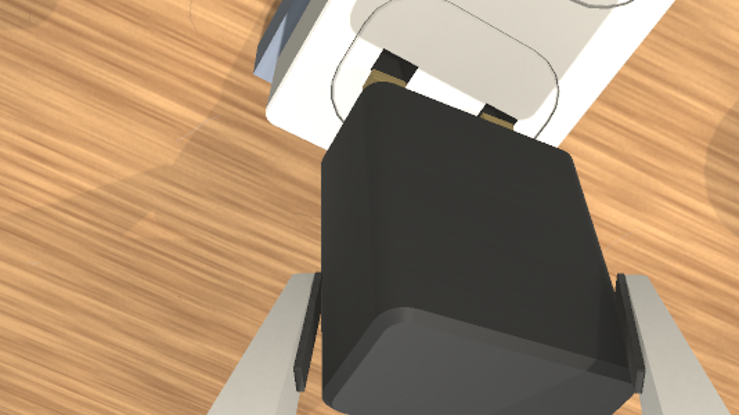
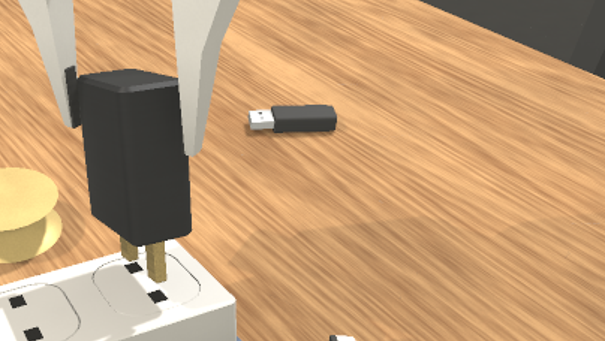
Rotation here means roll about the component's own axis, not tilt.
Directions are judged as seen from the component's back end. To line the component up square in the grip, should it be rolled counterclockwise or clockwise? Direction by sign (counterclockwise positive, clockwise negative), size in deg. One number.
30
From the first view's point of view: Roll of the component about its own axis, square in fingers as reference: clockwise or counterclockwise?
clockwise
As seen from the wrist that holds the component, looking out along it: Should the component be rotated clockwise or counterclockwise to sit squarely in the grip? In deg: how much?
30° counterclockwise
